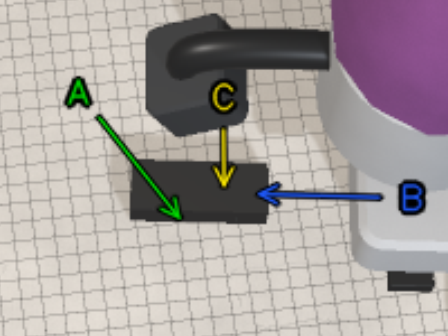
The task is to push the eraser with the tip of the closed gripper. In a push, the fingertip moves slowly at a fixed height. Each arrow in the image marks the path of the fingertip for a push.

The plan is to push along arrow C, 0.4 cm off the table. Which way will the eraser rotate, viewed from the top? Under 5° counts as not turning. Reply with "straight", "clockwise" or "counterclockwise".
clockwise
